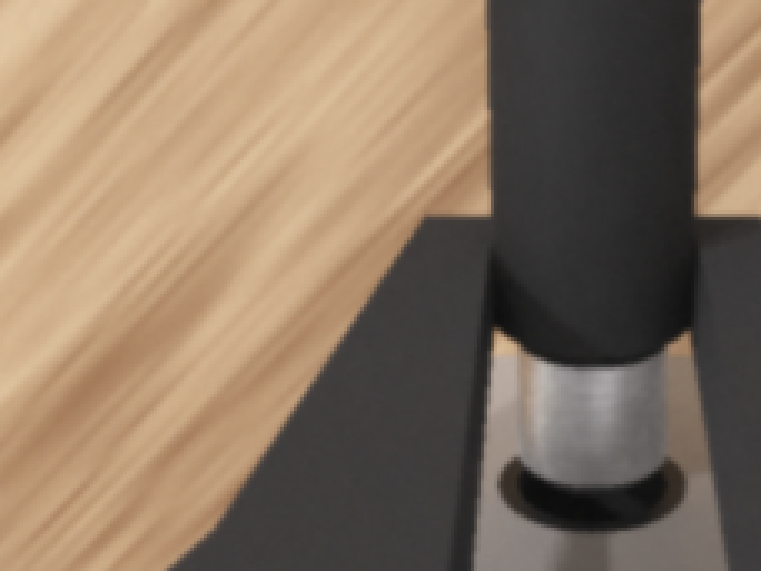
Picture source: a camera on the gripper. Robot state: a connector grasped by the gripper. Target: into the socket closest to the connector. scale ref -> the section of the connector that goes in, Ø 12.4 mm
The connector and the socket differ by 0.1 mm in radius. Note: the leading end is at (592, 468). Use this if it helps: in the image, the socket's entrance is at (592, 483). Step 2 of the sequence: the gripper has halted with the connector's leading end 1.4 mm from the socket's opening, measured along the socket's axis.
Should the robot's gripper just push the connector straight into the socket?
Yes. It's lined up and straight, so guide it straight in.
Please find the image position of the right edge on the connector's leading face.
(644, 468)
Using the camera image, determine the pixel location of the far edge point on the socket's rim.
(592, 447)
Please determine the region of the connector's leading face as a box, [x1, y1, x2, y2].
[541, 443, 643, 494]
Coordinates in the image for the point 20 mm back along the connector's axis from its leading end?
(593, 245)
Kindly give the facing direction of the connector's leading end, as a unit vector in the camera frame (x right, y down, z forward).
[0.00, 0.94, 0.35]
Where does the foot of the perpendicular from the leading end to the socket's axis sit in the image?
(592, 468)
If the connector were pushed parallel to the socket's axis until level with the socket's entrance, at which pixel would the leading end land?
(592, 483)
